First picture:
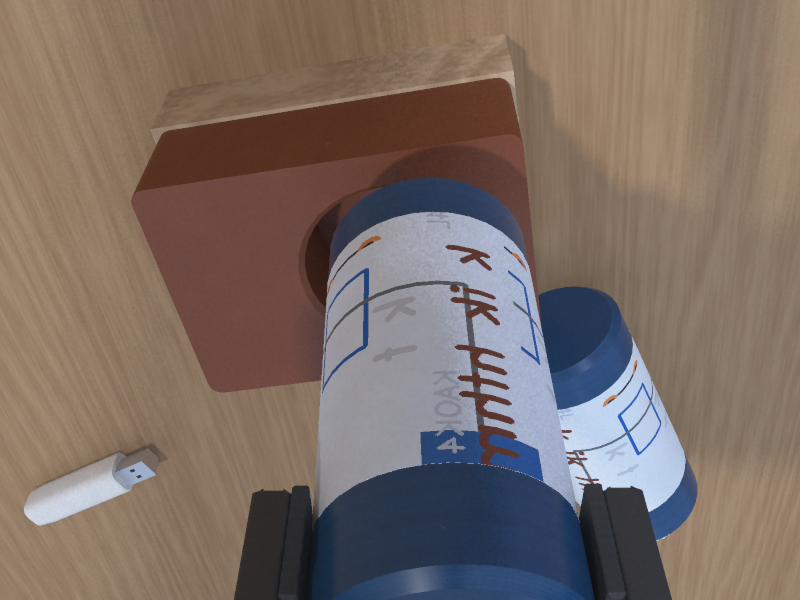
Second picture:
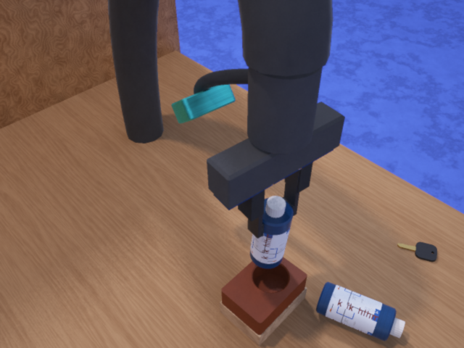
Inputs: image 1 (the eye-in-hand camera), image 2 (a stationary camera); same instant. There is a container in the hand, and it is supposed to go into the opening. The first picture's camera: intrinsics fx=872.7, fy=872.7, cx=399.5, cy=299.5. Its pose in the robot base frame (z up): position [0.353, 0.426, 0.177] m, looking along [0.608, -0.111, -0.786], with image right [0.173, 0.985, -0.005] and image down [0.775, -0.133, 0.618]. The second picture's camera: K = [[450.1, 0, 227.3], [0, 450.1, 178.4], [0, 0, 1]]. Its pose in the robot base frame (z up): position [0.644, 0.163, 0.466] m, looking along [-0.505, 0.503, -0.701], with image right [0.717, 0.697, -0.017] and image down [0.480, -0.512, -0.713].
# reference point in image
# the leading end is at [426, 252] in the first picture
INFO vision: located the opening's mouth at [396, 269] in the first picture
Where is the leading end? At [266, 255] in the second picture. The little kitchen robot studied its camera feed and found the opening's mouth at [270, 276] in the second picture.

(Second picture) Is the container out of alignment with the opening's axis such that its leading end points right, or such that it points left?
left
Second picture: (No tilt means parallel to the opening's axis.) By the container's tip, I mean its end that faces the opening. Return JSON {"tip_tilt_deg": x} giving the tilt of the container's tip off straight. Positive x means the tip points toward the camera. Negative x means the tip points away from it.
{"tip_tilt_deg": -2}
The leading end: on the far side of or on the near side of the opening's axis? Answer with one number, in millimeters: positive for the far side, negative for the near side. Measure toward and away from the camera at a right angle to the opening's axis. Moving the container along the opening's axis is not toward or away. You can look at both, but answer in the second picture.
16.6
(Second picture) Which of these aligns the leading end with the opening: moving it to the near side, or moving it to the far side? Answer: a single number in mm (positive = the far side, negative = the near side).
-16.6
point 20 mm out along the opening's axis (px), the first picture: [395, 325]
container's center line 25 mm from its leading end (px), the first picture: [432, 340]
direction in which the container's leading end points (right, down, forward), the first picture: [-0.02, -0.67, 0.74]
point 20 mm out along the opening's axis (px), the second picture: [271, 266]
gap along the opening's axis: 17.3 mm
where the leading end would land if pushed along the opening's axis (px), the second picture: [265, 263]
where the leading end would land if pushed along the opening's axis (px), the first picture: [425, 206]
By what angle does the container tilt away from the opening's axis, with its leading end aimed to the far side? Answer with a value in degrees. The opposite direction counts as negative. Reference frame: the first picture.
-4
